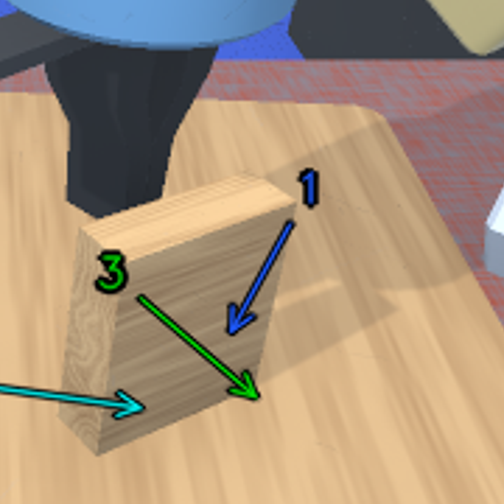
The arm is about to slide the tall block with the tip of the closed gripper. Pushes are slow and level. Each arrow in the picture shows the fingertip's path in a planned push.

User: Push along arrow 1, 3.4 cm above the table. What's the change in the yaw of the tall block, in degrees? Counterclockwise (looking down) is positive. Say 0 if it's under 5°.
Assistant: -21
